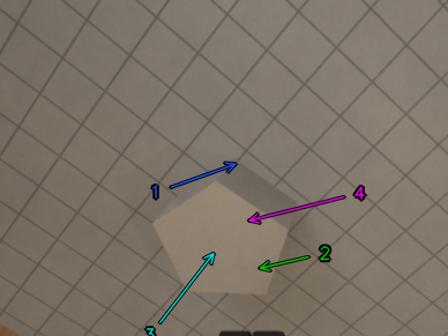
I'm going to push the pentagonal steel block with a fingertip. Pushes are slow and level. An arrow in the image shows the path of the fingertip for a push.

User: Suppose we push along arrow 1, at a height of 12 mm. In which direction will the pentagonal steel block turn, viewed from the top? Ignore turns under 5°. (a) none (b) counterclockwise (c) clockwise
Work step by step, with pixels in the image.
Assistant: The push goes from [170, 187] to [235, 164].
In the image, it goes mostly right.
The center of mass is at [230, 230]. Projected to the push's height, it's at [233, 225].
The push's line passes above the center of mass.
Pushing right, above the center of mass, turns it clockwise.
Answer: c
